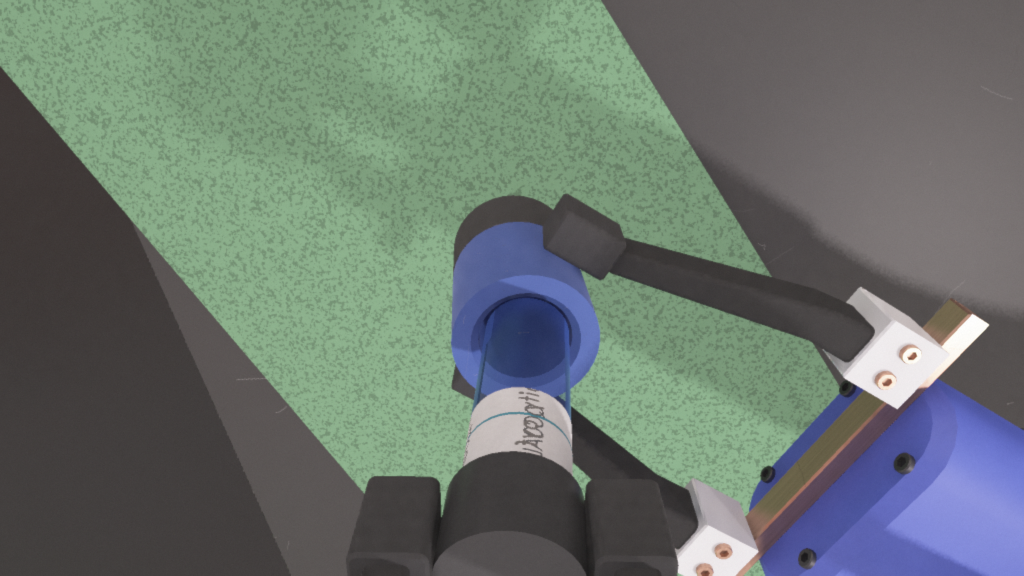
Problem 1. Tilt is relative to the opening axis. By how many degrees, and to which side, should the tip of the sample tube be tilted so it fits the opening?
7° to the left
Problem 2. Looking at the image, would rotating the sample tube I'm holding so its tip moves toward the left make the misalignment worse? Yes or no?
No
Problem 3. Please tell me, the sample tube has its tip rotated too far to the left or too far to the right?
Too far to the right.
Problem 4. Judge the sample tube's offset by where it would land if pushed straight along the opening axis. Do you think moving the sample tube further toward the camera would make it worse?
Yes
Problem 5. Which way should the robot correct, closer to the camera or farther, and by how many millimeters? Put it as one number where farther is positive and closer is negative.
+3.1 mm
